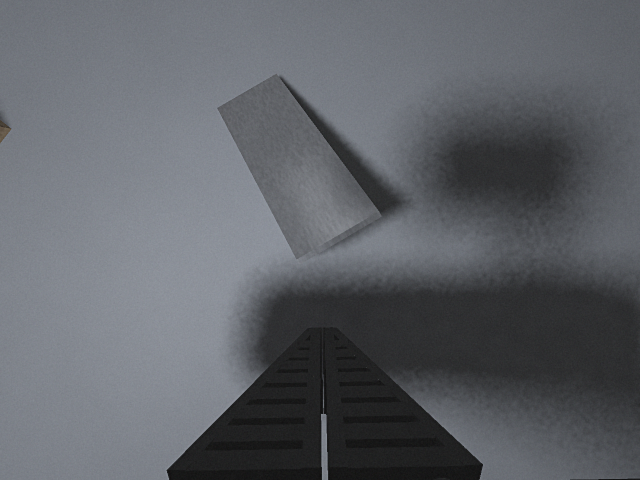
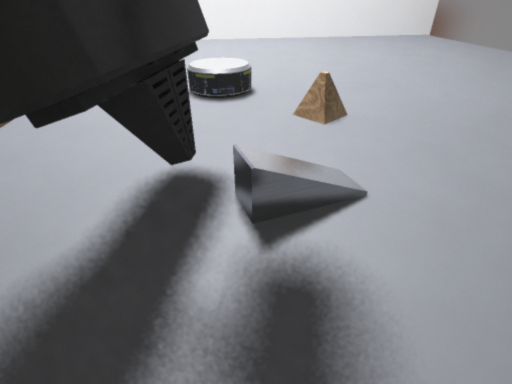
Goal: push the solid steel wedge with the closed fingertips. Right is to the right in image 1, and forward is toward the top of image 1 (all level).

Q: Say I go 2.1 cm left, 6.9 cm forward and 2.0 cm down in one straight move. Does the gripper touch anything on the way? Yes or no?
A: Yes
